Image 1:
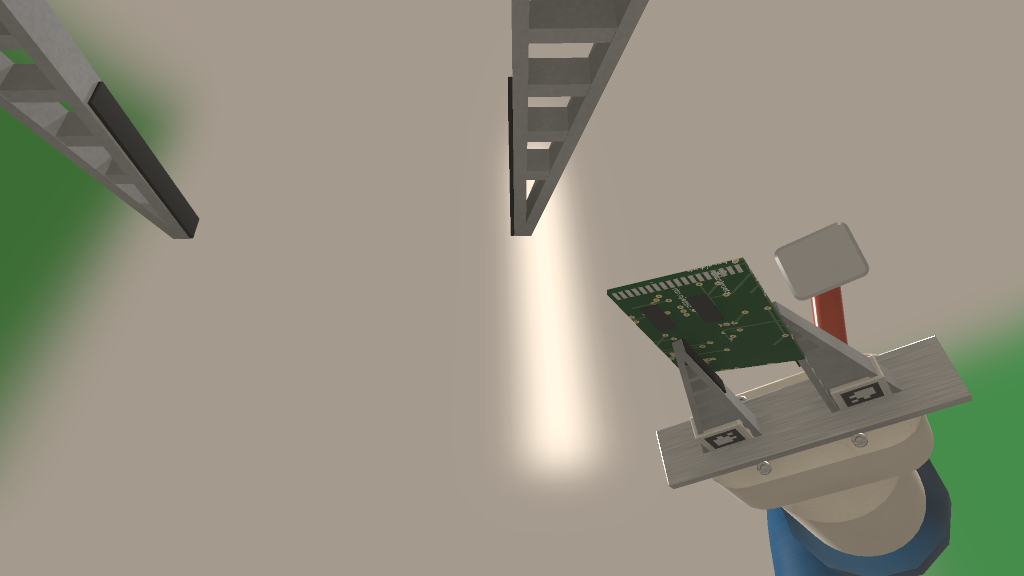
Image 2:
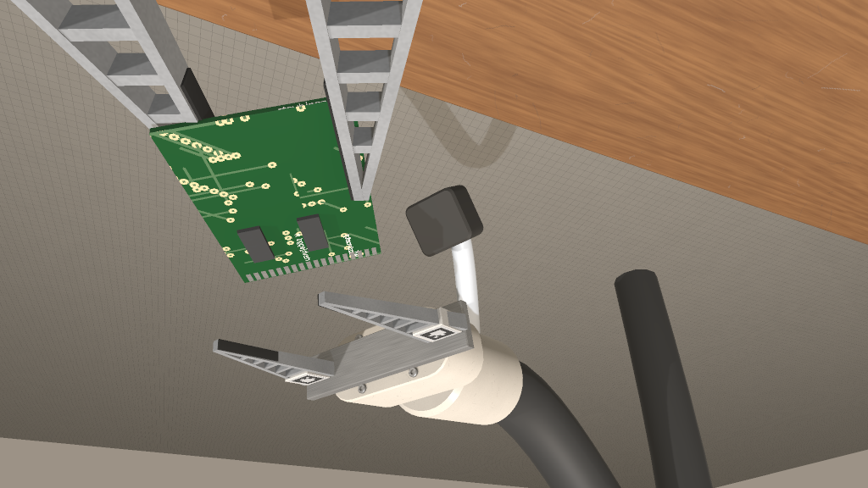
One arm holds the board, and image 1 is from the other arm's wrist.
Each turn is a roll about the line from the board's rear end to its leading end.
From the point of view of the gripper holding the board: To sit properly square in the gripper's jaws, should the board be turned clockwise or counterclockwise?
Clockwise

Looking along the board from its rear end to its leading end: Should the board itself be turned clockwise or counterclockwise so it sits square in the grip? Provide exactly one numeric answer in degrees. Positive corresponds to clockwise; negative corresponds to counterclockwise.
14

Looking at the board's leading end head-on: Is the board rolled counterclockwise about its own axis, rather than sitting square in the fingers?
No
